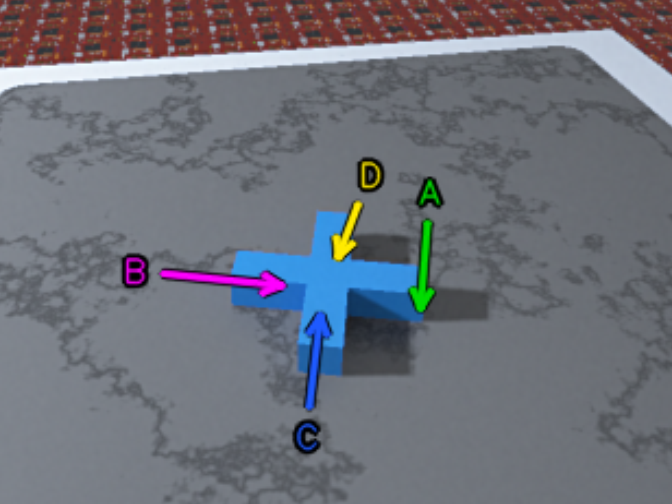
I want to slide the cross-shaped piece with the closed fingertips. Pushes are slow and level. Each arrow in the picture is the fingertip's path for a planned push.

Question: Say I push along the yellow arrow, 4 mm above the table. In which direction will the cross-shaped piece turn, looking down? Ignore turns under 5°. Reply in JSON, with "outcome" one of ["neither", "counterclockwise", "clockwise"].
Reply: {"outcome": "neither"}
